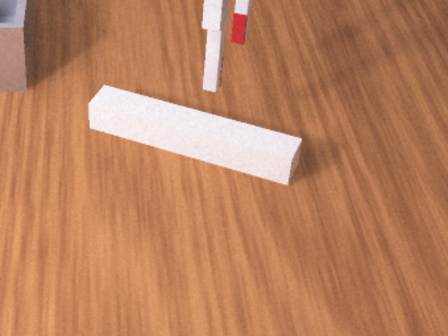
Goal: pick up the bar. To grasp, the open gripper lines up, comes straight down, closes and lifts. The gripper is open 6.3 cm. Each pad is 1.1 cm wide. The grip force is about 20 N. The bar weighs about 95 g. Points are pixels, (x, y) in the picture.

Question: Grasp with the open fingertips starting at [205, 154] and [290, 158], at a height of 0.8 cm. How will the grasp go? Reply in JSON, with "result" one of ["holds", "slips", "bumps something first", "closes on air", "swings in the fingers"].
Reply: {"result": "bumps something first"}
